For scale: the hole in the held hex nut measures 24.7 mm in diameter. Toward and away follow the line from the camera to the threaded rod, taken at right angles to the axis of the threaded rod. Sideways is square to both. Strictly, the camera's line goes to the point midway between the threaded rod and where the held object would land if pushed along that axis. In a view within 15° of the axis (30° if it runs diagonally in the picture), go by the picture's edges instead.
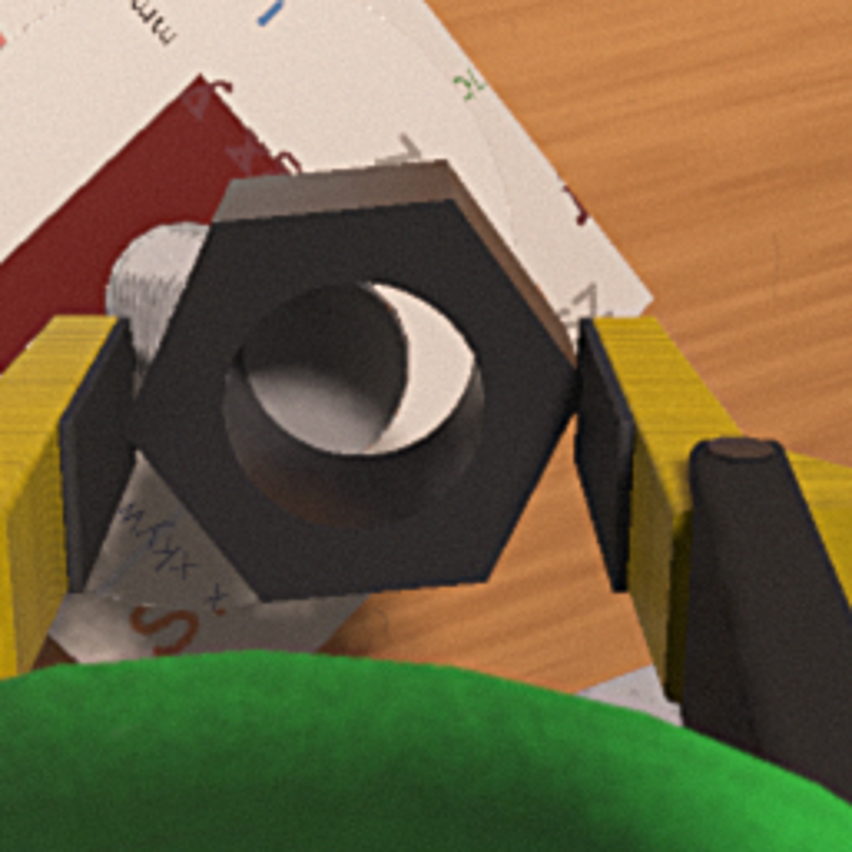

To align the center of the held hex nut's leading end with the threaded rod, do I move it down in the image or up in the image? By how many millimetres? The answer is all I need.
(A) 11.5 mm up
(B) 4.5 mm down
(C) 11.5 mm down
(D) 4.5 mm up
B

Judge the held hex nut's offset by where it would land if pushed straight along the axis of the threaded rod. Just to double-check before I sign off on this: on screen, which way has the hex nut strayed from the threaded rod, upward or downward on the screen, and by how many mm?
Upward, 4.5 mm

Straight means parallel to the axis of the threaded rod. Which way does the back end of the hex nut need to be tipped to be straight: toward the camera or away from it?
The back end needs to be tipped away from the camera.

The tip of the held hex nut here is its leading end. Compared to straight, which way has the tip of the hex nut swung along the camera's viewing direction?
Away from the camera

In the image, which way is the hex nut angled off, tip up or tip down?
Tip up

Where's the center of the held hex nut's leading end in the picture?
[358, 346]

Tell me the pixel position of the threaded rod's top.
[318, 372]

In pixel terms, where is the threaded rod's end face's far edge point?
[396, 409]

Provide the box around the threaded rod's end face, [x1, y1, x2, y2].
[225, 277, 406, 466]

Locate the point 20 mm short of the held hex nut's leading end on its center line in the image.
[354, 407]

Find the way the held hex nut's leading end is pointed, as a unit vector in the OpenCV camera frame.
[0.00, -0.29, 0.96]

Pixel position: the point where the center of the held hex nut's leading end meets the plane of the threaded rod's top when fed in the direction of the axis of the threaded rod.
[325, 331]
